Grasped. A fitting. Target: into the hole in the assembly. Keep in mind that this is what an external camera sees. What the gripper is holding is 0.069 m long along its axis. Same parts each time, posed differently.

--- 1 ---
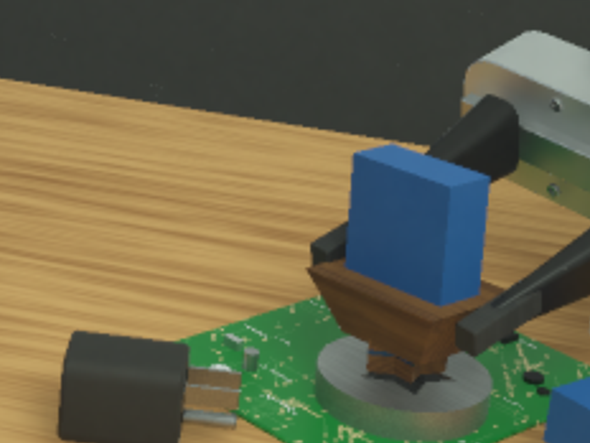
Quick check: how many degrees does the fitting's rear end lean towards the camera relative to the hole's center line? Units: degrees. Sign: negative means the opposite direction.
-3
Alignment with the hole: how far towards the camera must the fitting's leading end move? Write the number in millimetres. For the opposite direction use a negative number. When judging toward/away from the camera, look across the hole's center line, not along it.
-2.8
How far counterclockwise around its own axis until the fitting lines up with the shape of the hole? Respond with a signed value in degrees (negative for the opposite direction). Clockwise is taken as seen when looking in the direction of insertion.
2
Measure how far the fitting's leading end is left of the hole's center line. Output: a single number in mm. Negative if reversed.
0.4
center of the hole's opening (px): [404, 371]

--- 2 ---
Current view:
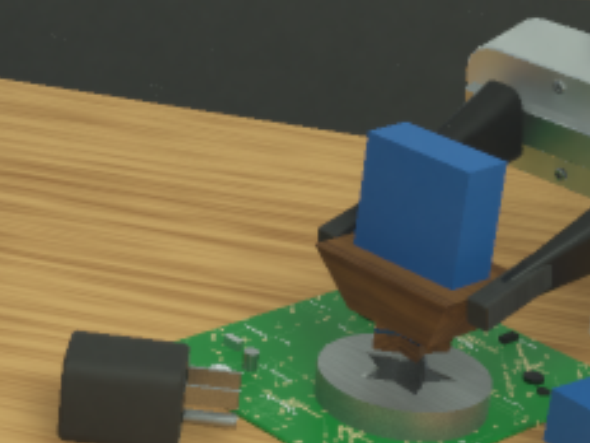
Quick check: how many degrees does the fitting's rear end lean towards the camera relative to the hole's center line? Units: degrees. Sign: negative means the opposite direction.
0
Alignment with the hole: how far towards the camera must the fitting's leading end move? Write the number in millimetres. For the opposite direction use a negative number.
0.0
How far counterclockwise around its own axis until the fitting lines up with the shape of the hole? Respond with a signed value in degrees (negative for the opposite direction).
0
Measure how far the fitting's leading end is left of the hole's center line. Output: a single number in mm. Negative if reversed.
0.0
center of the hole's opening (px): [404, 371]

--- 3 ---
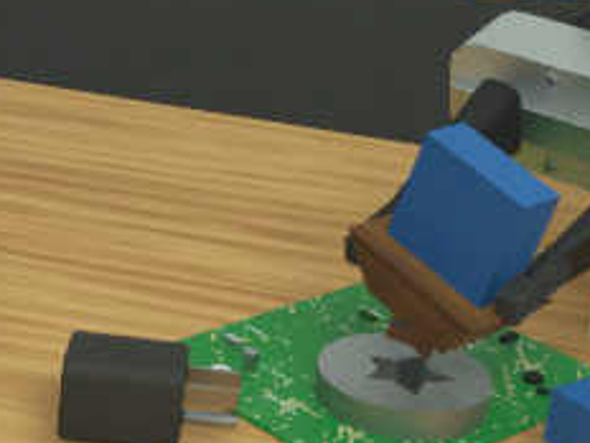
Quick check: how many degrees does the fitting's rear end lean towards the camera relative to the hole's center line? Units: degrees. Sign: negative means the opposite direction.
10
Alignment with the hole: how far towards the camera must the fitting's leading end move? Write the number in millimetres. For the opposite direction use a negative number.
4.5
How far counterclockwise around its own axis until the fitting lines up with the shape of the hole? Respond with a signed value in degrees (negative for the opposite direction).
-1
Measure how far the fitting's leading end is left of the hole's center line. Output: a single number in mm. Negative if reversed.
-2.9
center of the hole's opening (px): [404, 371]

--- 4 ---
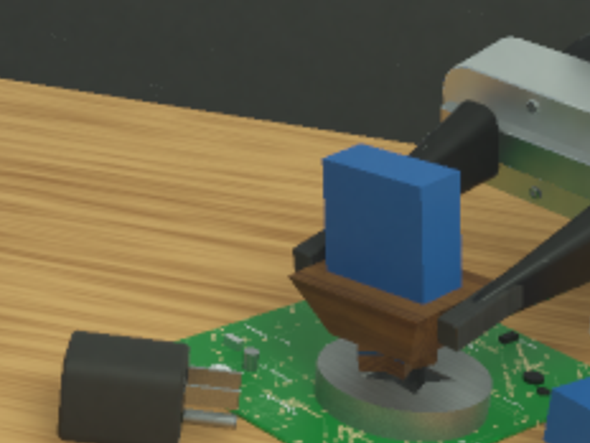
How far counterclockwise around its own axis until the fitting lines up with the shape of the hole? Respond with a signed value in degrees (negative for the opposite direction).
0
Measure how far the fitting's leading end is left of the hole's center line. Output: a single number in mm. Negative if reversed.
3.4
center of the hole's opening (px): [404, 371]

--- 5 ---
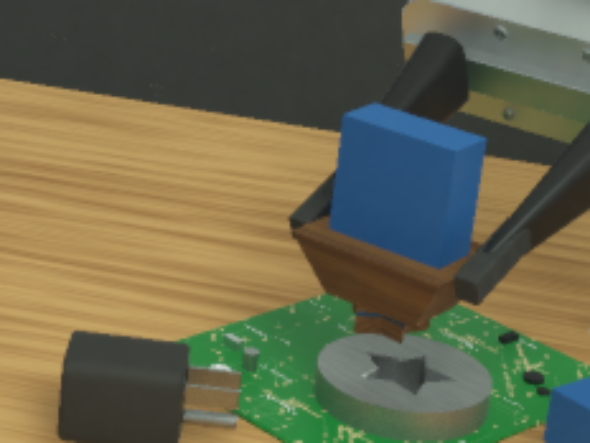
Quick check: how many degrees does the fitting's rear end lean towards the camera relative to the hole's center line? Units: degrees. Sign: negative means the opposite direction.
0
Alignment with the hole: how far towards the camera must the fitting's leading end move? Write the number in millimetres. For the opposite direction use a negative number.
0.4
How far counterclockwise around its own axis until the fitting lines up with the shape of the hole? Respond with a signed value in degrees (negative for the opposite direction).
-9
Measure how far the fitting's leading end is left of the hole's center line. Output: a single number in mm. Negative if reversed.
7.8
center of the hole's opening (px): [404, 371]

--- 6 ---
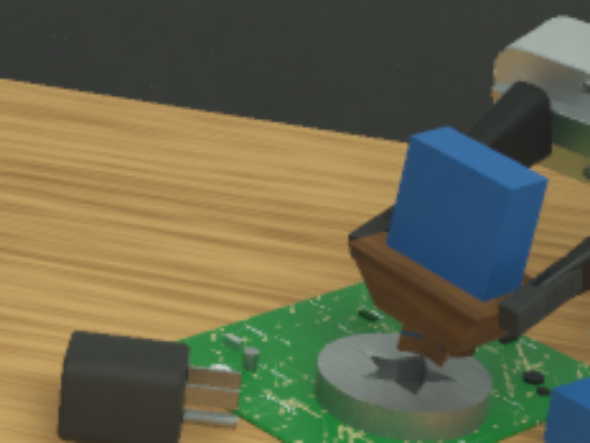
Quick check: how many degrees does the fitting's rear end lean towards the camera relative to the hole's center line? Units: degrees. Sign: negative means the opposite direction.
3
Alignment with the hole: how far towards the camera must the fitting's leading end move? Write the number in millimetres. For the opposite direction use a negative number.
4.7
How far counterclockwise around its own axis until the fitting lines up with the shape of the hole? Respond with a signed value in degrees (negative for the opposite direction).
0
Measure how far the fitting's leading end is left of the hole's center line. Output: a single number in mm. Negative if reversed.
-7.7
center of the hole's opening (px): [404, 371]

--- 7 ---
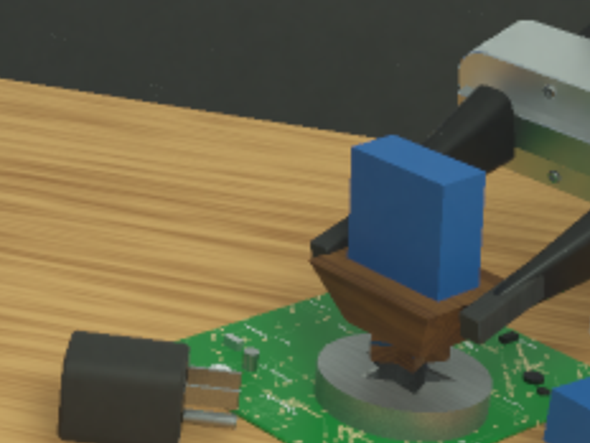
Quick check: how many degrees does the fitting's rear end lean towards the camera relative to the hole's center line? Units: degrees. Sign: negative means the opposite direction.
2
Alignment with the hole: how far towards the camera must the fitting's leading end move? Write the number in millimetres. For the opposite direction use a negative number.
3.5
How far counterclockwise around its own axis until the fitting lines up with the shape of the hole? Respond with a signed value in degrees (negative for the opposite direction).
5
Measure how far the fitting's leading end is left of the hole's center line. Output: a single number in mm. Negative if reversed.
-0.4
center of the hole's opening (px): [404, 371]

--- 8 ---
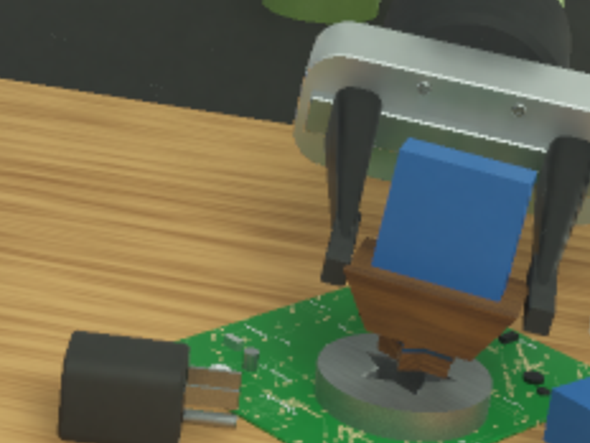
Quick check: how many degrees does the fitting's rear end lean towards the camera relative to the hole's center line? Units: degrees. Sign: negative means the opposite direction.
-5
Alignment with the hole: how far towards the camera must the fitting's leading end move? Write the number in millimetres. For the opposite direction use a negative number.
-4.5
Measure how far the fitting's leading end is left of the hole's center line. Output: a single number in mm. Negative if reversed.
-3.5
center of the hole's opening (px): [404, 371]
